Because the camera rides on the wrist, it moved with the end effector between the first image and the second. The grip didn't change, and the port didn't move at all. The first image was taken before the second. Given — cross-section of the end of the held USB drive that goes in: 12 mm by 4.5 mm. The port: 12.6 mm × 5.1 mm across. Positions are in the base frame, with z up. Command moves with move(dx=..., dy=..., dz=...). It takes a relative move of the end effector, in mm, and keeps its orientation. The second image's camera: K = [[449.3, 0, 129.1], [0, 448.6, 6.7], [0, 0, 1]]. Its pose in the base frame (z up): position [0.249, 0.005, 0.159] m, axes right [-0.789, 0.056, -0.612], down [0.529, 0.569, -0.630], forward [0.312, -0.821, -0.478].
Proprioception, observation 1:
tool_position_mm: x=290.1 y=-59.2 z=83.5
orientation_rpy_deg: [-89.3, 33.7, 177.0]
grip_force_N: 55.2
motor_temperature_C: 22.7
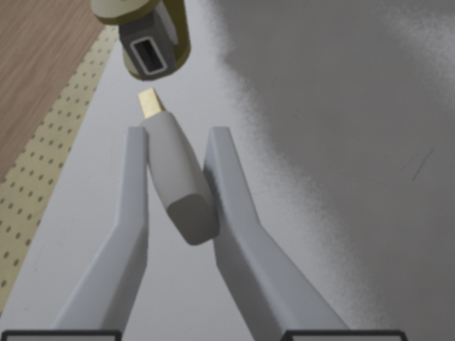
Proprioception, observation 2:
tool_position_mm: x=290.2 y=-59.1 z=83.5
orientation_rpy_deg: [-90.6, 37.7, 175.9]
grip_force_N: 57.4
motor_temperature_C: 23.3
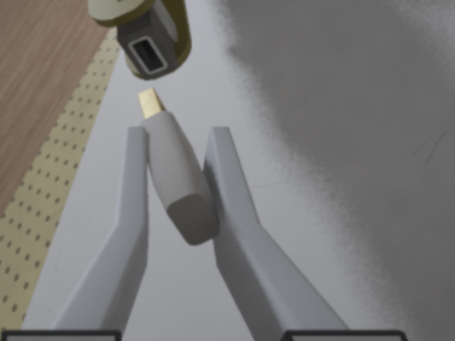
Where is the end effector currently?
x=290.2 y=-59.1 z=83.5

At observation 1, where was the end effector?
x=290.1 y=-59.2 z=83.5
